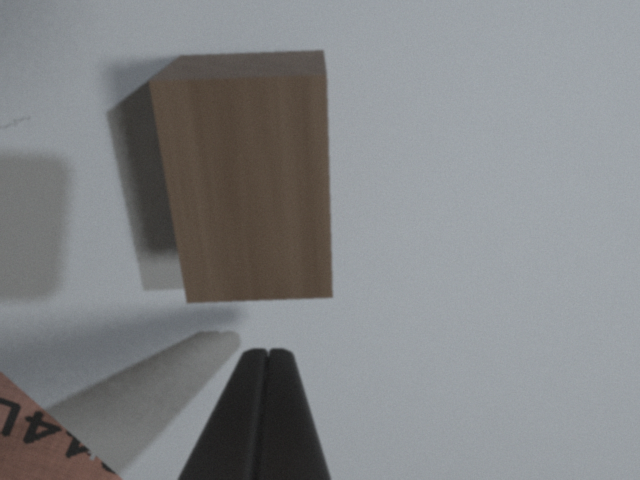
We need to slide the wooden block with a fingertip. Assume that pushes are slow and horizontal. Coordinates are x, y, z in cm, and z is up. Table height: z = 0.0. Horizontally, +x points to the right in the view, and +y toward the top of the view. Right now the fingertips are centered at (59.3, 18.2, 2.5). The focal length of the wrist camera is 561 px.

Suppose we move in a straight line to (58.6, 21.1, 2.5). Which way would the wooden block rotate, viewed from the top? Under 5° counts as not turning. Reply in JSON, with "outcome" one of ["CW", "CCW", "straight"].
{"outcome": "CW"}
